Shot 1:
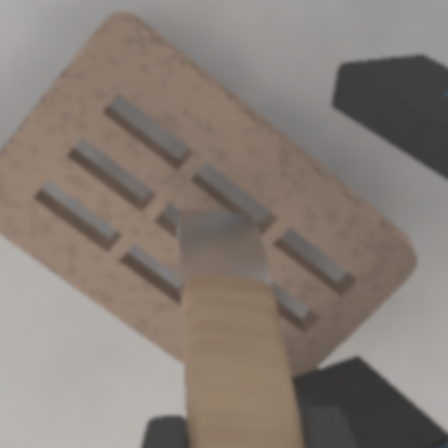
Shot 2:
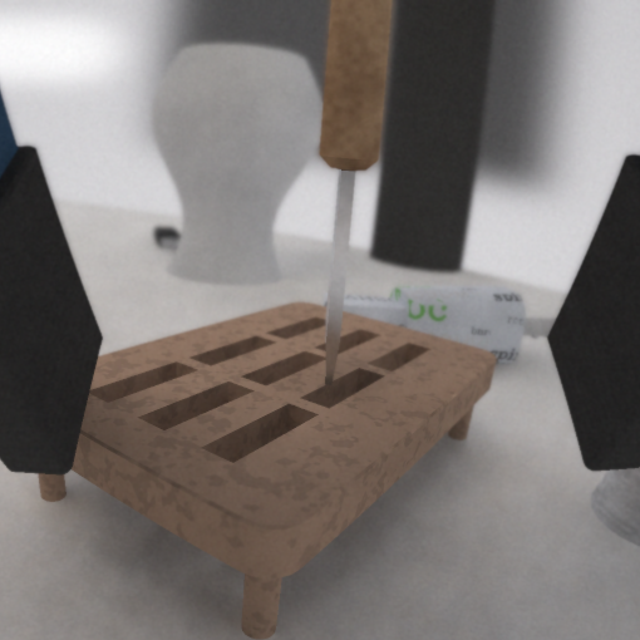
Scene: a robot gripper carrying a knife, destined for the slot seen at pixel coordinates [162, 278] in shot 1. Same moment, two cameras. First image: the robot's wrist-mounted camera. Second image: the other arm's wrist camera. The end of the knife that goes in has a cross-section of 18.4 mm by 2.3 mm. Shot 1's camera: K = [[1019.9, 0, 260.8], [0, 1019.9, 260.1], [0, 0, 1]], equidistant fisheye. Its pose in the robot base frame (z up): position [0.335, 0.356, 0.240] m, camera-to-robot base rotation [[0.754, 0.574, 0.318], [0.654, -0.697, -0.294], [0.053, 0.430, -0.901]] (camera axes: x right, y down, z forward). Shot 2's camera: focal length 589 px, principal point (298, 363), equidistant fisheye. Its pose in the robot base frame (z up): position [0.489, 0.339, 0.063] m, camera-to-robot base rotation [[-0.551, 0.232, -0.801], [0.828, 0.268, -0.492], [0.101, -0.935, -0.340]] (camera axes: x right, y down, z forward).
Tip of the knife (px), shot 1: (216, 214)
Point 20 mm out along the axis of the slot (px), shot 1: (159, 319)
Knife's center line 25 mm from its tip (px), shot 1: (223, 264)
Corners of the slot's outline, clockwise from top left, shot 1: (134, 243), (206, 296), (190, 313), (118, 261)
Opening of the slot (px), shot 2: (235, 349)
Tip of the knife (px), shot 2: (328, 367)
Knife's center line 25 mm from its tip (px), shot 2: (340, 237)
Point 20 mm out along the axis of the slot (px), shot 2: (242, 254)
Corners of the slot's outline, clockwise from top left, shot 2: (188, 357), (256, 335), (277, 342), (210, 365)
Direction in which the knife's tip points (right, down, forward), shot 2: [-0.07, 0.92, 0.38]
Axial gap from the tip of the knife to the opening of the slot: 2.1 mm
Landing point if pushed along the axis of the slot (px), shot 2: (327, 377)
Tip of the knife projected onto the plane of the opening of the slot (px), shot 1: (216, 210)
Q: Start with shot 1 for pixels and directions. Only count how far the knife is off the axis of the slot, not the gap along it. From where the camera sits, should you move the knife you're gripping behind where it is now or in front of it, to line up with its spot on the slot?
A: Behind
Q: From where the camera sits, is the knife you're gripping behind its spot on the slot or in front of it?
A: In front
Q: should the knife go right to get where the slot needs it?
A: no
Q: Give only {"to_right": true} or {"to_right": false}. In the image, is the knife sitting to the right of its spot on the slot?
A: {"to_right": true}
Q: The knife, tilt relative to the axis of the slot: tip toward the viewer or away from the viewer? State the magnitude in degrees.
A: 2° toward
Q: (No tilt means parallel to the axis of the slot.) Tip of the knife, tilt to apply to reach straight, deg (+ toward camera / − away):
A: -2°
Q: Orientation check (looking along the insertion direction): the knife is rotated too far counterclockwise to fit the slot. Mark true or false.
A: True
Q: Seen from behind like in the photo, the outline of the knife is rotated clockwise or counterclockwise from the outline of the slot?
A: counterclockwise
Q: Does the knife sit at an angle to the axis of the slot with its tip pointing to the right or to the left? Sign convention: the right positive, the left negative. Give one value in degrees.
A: -2
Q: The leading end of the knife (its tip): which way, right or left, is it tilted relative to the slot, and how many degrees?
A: Left, 2°
